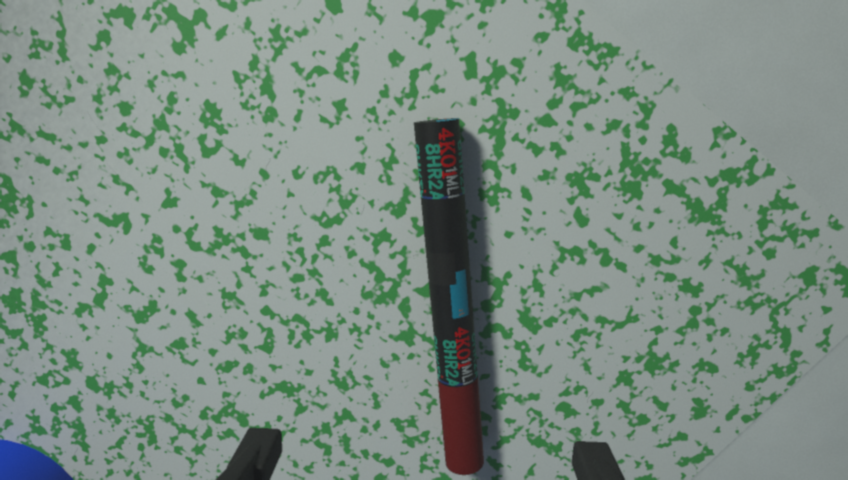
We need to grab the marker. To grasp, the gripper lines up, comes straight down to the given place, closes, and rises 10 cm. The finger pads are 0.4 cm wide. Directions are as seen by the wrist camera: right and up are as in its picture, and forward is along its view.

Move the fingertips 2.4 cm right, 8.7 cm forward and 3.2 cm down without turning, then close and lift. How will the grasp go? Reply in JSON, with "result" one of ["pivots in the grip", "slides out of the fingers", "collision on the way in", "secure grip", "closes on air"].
{"result": "secure grip"}

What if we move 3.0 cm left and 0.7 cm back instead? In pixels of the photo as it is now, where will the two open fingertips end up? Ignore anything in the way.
(148, 452) and (453, 464)

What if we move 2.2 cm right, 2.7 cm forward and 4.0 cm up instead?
(378, 274) and (619, 282)

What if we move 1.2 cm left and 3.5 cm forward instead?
(273, 398) and (502, 407)
